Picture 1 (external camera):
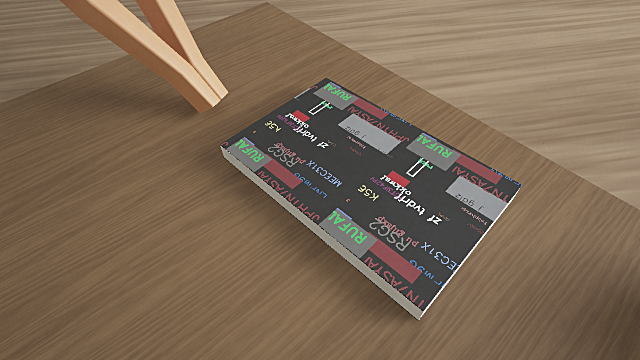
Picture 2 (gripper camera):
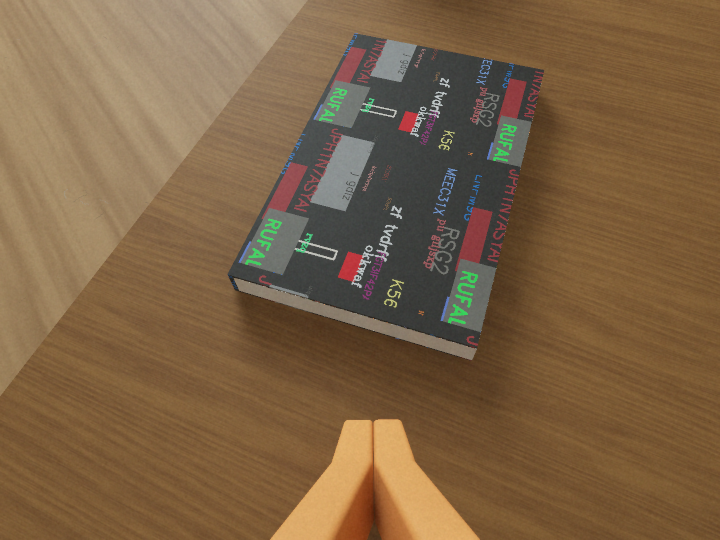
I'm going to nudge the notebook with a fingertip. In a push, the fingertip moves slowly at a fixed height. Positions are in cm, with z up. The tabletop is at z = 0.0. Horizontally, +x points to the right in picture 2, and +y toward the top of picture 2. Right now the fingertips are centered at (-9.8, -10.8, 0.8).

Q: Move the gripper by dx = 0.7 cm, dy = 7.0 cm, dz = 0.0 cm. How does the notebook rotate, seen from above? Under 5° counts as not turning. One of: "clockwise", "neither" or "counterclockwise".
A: neither
